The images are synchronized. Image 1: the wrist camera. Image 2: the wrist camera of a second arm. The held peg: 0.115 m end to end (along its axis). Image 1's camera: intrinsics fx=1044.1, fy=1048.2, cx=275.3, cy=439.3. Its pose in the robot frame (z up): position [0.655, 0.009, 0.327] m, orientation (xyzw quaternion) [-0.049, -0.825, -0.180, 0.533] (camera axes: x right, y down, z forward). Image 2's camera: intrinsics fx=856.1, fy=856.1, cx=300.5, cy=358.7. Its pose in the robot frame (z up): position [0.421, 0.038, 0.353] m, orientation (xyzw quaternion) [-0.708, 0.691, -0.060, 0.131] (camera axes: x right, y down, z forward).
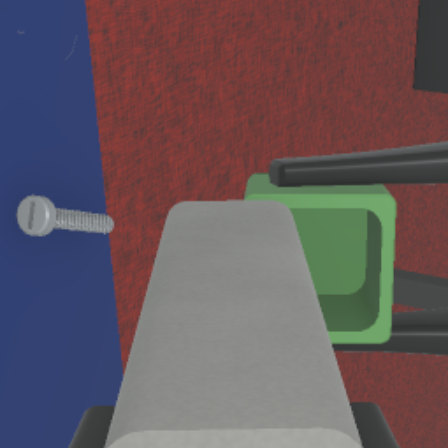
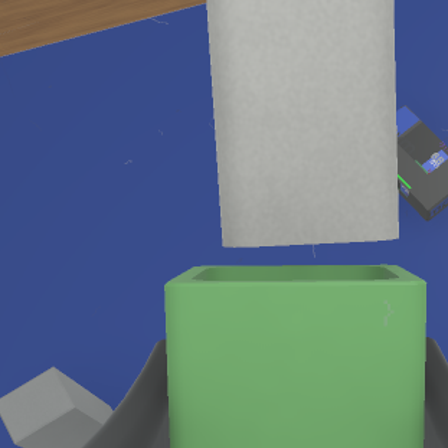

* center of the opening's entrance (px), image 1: (318, 271)
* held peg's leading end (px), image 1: (230, 264)
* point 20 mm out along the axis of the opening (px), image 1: (323, 293)
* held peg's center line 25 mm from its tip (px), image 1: (231, 298)
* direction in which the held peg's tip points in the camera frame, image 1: [-0.04, -0.39, 0.92]
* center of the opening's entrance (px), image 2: (295, 272)
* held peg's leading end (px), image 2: (309, 237)
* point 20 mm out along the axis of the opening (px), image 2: (294, 113)
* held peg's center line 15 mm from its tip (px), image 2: (305, 133)
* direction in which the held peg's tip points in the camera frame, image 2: [0.05, 0.98, 0.21]
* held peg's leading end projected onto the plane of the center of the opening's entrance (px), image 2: (309, 264)
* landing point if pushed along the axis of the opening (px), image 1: (231, 260)
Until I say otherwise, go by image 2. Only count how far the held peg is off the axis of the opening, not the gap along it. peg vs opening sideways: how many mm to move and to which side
2.0 mm, left
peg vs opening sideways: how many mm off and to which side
2.0 mm, right
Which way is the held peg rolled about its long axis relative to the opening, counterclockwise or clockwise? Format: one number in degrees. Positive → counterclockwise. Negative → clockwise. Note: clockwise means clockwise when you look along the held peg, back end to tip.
0.0
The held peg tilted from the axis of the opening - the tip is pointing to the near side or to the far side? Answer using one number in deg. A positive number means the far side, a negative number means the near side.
2.4
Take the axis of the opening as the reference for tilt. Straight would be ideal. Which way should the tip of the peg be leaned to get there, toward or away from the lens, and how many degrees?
Toward the lens, 2.4°
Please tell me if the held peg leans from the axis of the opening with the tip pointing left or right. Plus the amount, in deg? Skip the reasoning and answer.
2.3° right
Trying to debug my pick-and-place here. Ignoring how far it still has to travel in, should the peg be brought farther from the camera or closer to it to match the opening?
Closer
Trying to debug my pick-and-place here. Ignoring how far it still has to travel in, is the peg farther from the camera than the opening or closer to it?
Farther
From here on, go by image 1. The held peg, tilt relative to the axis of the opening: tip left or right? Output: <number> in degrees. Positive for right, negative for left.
-2.4
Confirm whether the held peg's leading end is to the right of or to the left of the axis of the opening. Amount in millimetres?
17.5 mm left
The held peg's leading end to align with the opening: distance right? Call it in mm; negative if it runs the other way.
17.5
